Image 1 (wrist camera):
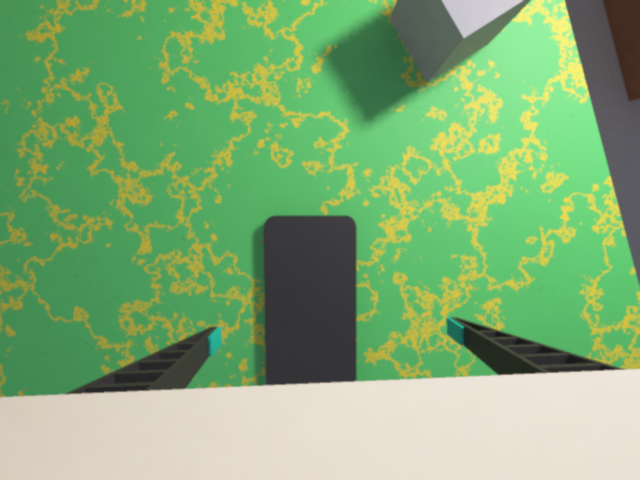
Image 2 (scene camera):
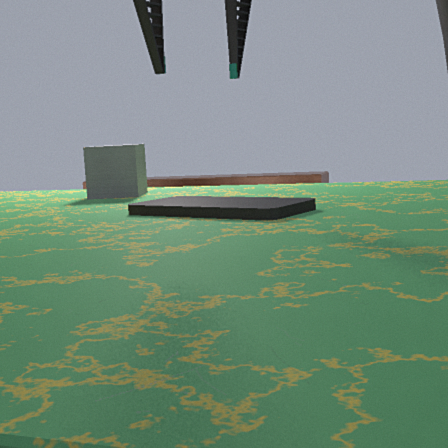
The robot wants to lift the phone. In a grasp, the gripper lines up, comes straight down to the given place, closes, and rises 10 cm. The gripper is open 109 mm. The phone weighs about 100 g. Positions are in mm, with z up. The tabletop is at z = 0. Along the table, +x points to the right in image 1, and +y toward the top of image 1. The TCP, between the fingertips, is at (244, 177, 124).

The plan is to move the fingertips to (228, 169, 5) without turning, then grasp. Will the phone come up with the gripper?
Yes.

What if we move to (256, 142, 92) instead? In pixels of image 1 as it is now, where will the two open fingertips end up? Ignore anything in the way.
(259, 374) and (442, 366)

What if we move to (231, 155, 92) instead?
(215, 353) and (400, 346)

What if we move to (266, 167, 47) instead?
(282, 311) and (428, 305)

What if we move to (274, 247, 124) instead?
(284, 188) and (510, 182)

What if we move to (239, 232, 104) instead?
(221, 220) and (422, 214)

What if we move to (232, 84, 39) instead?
(240, 415) and (381, 408)

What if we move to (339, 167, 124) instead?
(417, 353) and (633, 344)

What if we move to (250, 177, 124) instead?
(233, 334) and (457, 325)
